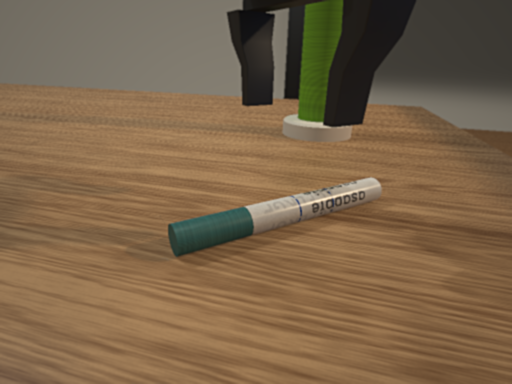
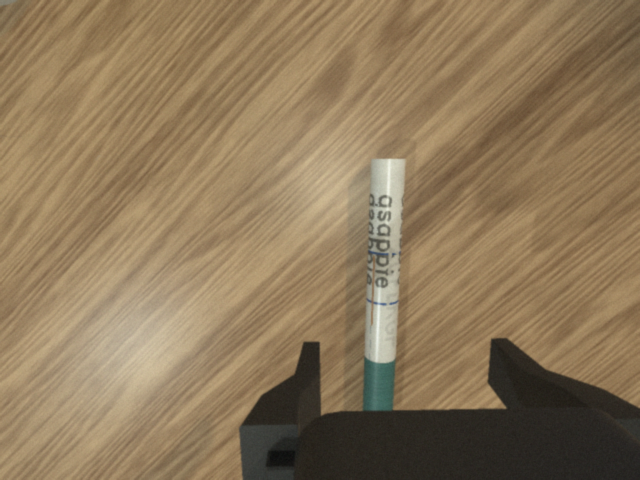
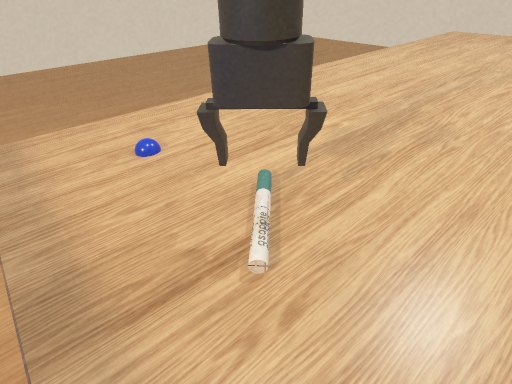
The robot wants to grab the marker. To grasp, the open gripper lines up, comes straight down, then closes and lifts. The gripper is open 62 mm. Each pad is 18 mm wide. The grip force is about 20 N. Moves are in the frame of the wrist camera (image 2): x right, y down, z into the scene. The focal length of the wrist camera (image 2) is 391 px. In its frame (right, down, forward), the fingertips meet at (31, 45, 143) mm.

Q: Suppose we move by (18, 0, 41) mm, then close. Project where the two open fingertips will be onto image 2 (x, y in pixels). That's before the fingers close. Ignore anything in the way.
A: (357, 337) and (489, 334)

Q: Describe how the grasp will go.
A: The fingers miss it, and close on air.

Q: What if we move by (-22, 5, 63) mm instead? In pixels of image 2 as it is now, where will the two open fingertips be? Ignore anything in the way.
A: (279, 335) and (396, 333)

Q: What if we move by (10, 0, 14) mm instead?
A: (346, 353) and (499, 350)

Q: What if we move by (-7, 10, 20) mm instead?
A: (302, 372) and (450, 369)

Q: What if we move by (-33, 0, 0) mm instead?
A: (229, 364) and (398, 361)

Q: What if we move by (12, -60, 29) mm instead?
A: (348, 208) and (488, 205)

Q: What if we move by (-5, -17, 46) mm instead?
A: (310, 298) and (438, 295)
